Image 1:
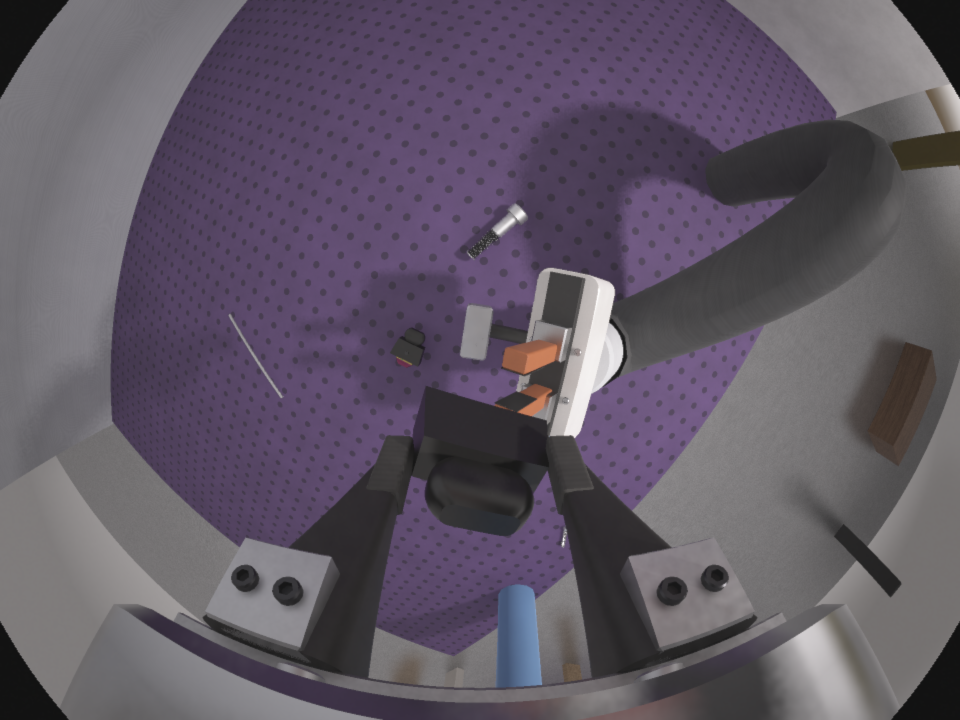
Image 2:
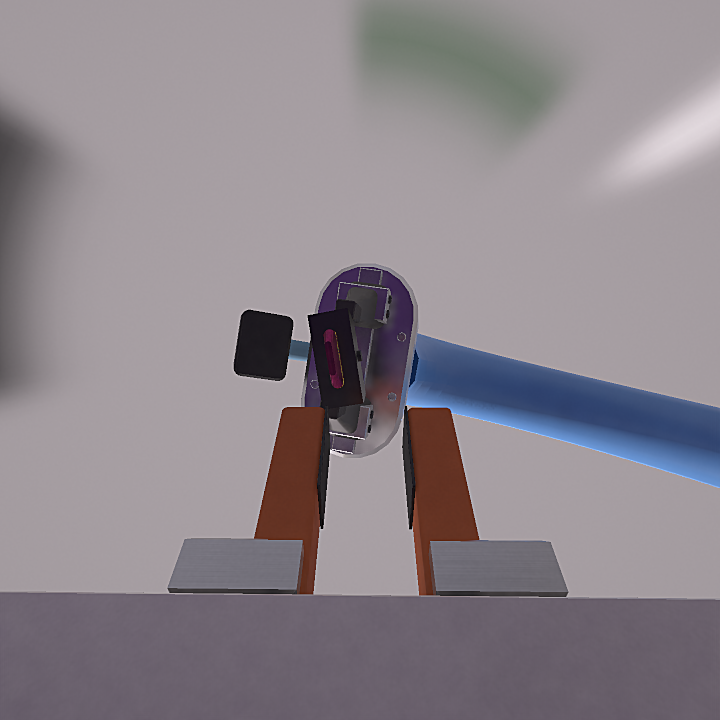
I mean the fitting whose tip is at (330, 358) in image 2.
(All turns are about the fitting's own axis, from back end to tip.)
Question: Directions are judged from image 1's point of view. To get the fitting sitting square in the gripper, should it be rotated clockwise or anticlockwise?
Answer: anticlockwise
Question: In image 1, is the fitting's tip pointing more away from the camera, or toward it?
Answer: away
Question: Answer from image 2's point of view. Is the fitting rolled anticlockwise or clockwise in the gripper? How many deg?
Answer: 19 degrees anticlockwise
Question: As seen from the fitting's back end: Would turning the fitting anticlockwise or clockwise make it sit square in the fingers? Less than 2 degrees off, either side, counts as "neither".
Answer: anticlockwise
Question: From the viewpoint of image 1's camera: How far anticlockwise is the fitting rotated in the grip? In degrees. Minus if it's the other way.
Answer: -19
